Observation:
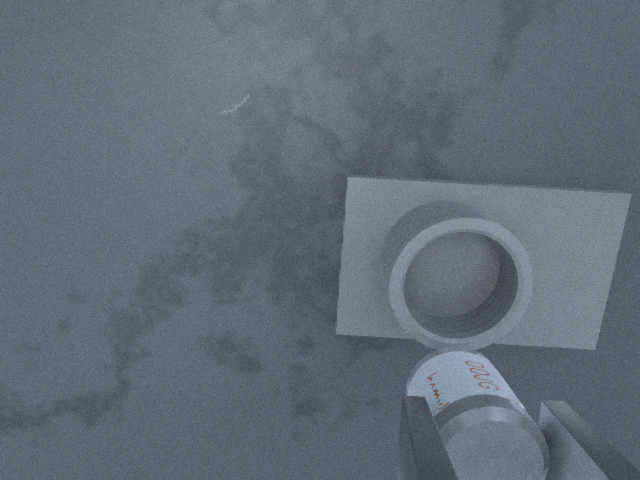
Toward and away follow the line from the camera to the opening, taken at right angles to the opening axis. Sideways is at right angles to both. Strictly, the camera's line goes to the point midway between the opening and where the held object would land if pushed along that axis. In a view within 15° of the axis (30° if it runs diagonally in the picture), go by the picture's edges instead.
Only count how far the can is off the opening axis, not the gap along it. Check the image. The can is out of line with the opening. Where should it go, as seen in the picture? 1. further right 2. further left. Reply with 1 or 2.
1
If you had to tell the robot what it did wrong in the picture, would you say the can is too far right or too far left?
I'd say it's too far left.
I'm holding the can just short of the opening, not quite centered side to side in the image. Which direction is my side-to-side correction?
Rightward.
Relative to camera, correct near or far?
Near
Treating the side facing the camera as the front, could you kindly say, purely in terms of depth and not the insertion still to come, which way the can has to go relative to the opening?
Toward the front
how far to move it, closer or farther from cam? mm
closer, 18 mm
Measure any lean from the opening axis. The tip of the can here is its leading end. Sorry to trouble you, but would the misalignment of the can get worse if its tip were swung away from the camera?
Yes
